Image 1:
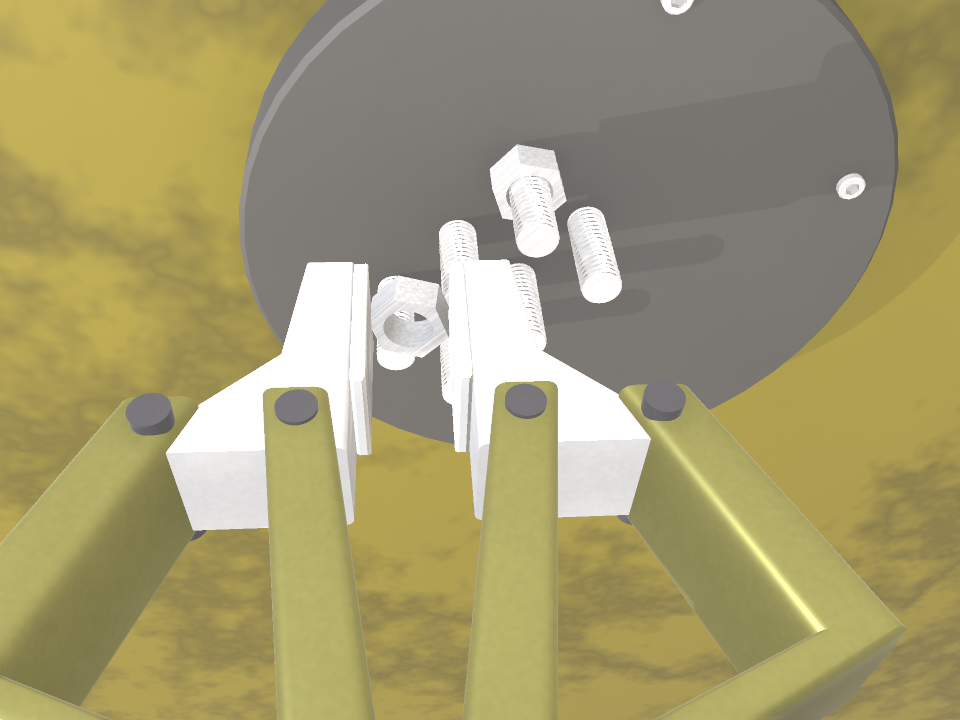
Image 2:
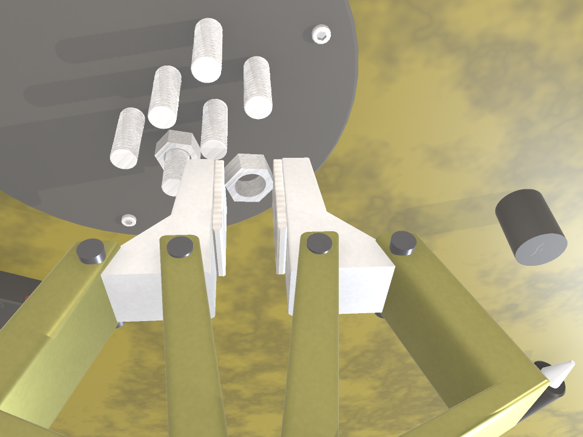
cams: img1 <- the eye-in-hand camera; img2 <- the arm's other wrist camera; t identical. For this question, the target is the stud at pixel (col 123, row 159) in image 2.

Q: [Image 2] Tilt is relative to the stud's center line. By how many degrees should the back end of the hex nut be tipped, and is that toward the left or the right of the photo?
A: 7°, toward the left.
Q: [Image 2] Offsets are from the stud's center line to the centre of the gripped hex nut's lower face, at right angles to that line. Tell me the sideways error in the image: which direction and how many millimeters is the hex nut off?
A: Right, 27 mm
